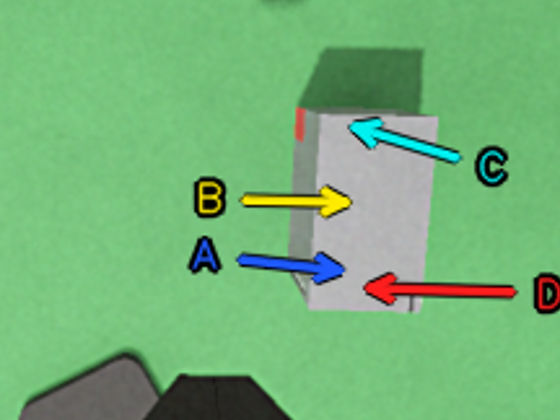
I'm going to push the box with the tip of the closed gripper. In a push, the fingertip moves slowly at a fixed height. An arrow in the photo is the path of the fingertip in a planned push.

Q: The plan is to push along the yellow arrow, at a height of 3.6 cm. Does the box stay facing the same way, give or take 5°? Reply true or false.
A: true
